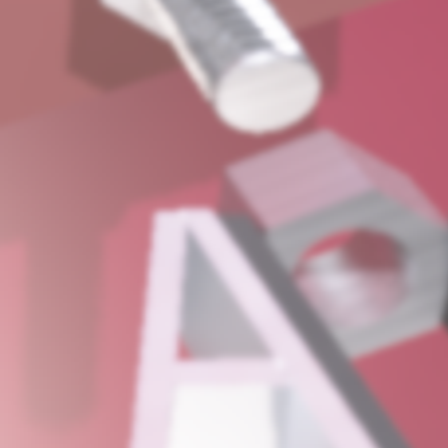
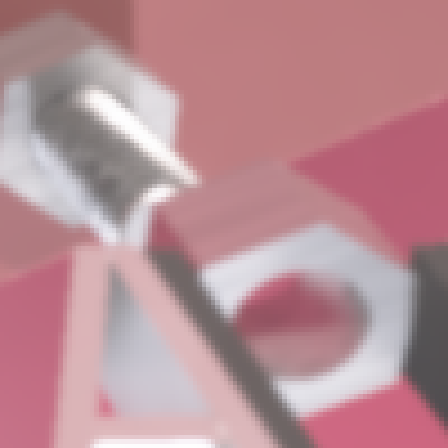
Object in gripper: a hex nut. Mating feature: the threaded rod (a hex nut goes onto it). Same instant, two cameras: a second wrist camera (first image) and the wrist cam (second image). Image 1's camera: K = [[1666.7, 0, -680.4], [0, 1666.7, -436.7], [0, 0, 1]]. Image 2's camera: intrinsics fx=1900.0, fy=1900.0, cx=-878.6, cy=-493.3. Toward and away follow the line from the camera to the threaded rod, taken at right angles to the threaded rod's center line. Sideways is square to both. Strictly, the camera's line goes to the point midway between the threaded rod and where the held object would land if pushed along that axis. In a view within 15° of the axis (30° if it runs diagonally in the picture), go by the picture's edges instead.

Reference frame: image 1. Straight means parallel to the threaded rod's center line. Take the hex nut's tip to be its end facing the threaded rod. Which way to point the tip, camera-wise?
Toward the camera.

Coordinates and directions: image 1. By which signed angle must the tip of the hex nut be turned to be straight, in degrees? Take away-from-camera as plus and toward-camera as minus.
-7°

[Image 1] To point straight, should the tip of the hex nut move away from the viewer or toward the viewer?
toward

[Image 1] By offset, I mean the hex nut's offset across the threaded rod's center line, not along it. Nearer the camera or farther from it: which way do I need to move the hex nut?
Nearer the camera.

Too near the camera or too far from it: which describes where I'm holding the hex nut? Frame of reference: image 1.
Too far from it.

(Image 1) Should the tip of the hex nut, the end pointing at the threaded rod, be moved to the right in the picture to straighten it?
Yes

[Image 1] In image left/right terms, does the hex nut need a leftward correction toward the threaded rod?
No
